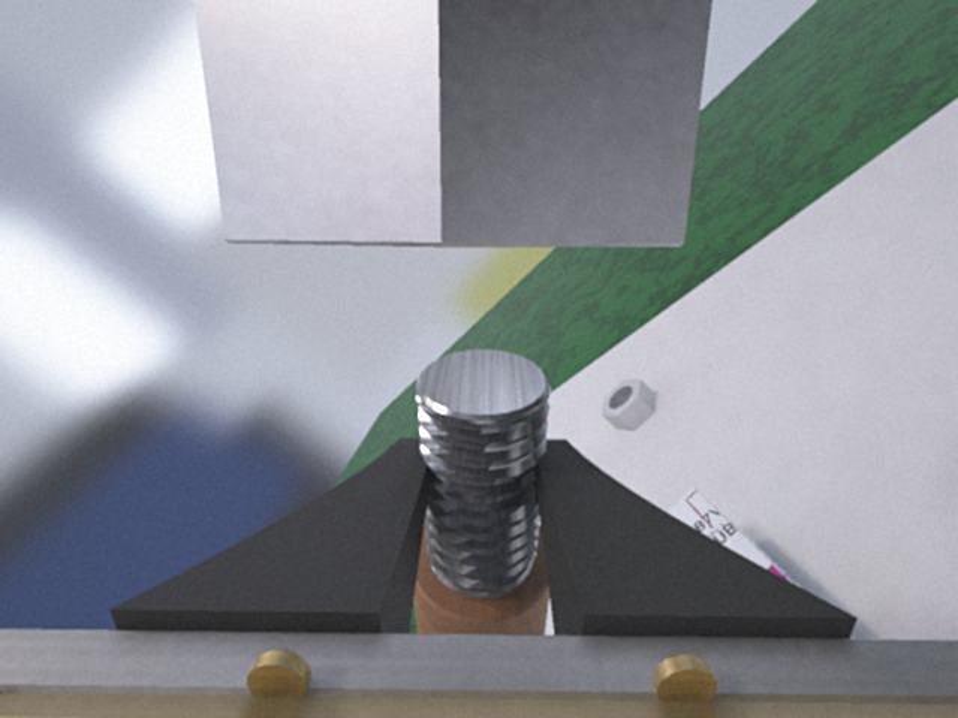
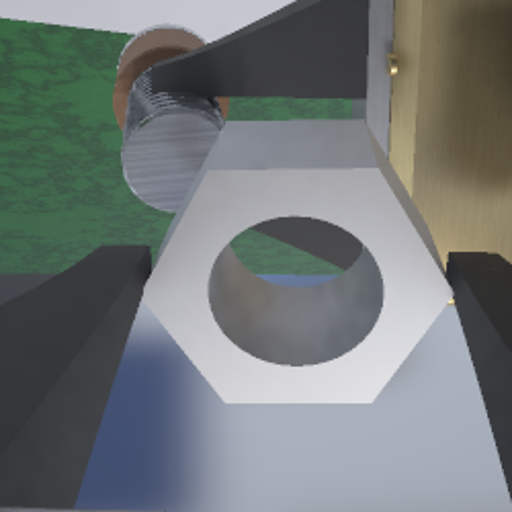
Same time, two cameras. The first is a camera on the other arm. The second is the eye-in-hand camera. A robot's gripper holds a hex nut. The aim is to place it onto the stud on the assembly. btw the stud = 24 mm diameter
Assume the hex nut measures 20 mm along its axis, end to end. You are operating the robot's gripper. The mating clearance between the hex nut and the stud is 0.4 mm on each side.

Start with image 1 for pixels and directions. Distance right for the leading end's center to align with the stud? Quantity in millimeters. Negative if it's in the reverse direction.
2.9
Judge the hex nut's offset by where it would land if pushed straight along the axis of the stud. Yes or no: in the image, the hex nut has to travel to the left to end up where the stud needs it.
No
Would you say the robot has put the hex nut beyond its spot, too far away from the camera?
No
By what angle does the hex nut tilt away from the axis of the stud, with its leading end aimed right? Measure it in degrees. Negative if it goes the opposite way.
0
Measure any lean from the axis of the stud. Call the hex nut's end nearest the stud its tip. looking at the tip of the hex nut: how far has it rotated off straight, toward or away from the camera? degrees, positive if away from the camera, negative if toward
-13°
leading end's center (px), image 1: x=460, y=243
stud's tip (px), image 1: x=482, y=377
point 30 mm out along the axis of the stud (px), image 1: x=484, y=196
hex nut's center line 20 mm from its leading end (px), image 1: x=459, y=30
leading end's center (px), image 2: x=297, y=225
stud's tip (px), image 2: x=179, y=163
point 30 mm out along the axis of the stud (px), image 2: x=188, y=232
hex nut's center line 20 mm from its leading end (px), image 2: x=295, y=293
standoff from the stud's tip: 27.9 mm
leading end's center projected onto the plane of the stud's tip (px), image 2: x=268, y=165
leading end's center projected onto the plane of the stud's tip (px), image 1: x=464, y=447
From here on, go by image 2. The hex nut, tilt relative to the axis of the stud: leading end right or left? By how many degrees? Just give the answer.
right, 13 degrees
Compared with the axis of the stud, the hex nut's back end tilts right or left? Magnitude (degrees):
left, 13 degrees
